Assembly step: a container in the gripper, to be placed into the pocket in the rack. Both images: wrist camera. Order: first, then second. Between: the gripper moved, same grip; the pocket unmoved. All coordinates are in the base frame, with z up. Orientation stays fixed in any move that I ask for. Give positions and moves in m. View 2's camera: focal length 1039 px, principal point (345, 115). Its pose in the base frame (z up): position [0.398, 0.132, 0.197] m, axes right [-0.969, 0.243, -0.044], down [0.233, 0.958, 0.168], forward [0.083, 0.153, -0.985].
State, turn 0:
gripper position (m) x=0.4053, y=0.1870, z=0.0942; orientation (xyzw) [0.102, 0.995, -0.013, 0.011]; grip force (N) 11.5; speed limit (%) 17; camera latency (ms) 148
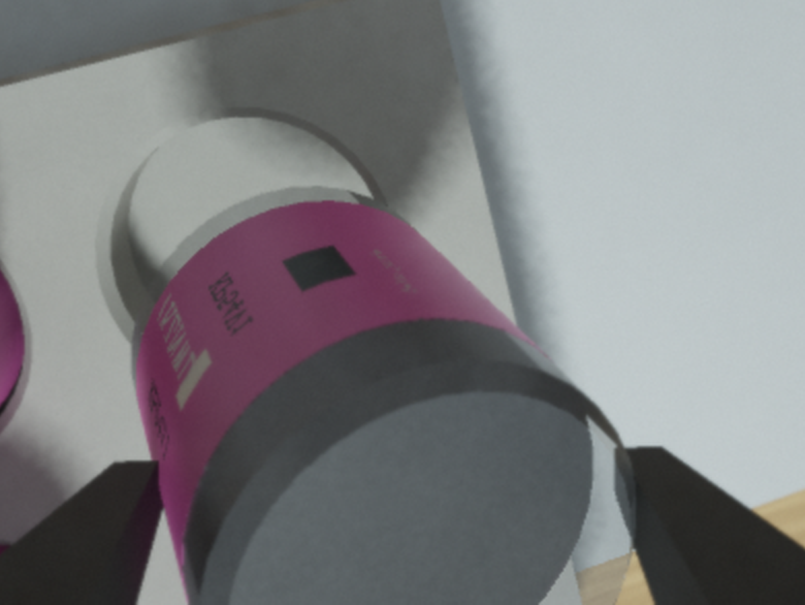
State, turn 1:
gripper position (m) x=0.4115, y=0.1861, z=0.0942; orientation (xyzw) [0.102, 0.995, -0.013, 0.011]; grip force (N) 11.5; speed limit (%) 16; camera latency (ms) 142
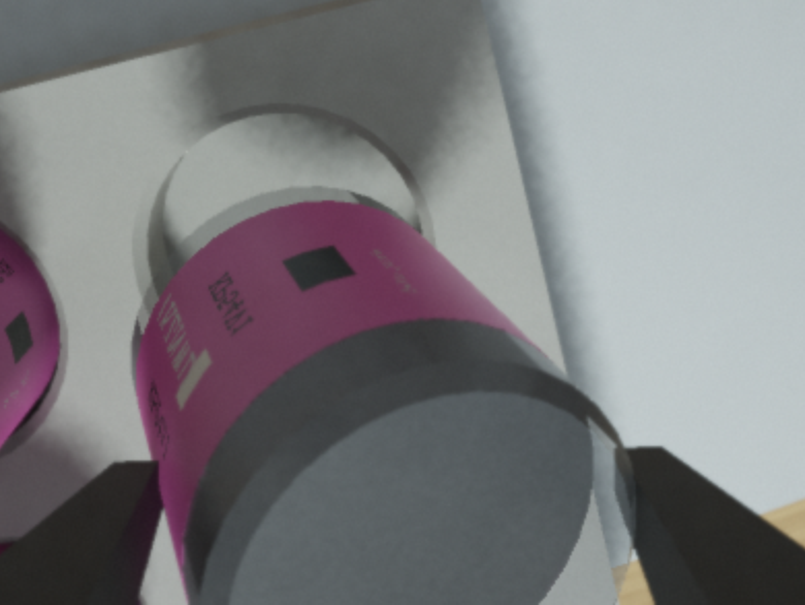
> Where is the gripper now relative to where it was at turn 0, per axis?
x=0.0062, y=-0.0009, z=0.0000
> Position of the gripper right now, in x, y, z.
x=0.4115, y=0.1861, z=0.0942
